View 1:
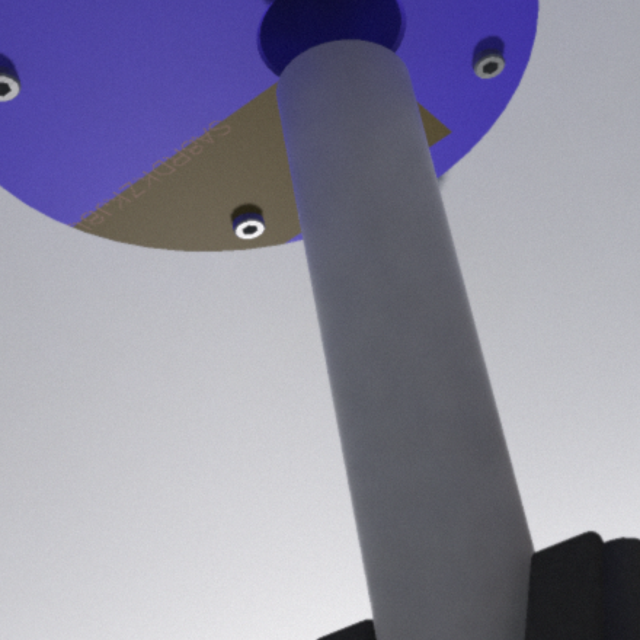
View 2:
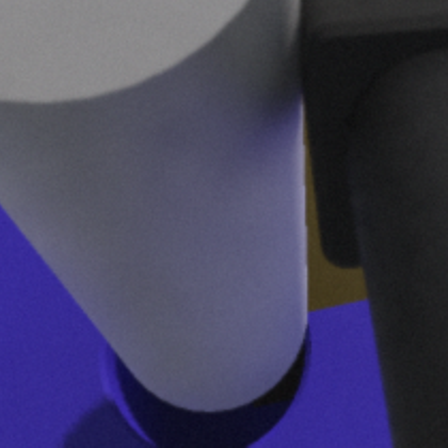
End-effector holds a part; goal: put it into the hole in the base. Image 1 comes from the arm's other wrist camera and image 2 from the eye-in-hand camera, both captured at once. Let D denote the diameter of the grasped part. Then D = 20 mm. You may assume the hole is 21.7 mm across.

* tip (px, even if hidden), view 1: [343, 85]
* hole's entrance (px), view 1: [333, 33]
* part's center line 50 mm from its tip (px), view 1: [406, 365]
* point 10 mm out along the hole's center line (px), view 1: [350, 80]
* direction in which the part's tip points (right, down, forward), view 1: [-0.27, -0.84, 0.48]
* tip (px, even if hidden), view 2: [210, 309]
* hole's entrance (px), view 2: [204, 349]
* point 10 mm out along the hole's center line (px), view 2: [190, 331]
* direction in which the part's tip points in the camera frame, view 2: [0.03, 0.43, 0.90]
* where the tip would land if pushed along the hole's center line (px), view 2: [220, 324]
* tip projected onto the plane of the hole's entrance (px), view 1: [330, 48]
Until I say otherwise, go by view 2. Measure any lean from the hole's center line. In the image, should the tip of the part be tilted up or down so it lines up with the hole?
down
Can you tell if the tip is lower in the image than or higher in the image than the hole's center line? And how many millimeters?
higher, 3 mm
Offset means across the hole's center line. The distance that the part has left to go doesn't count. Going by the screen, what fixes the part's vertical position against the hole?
Bring it lower
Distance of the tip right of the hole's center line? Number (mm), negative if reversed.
2
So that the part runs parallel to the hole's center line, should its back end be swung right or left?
left
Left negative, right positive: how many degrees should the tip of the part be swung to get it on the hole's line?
4.8°
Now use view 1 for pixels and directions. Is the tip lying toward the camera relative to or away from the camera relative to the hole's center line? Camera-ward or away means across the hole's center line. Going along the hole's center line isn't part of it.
away
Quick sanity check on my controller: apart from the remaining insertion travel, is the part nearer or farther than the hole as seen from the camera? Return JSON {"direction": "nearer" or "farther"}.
{"direction": "farther"}
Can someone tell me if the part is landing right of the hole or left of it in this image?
It's landing left of it.
